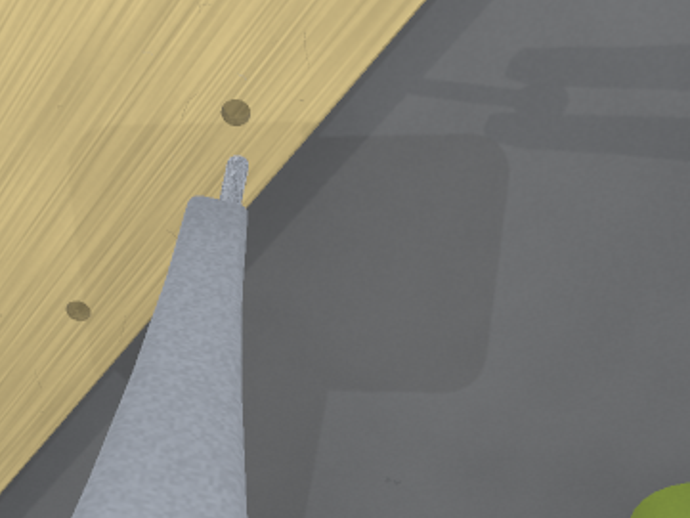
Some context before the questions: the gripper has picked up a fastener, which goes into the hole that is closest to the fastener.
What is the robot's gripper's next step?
Tilt the fastener's back end 6 degrees nearer to the camera, pivoting on its tip. Shift the fastener 1.9 mm to the left and 2.3 mm nearer to the camera. Then push it straight in.
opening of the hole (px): [235, 112]
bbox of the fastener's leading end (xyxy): [227, 154, 249, 172]
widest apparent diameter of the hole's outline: 30 px
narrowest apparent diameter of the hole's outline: 27 px
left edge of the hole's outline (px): [221, 109]
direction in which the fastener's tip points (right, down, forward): [0.14, -0.65, 0.75]
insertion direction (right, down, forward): [0.13, -0.57, 0.81]
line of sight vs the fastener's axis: 36 degrees
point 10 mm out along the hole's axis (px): [227, 146]
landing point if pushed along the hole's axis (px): [245, 130]
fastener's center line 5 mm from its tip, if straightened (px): [234, 182]
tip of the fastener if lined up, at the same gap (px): [228, 146]
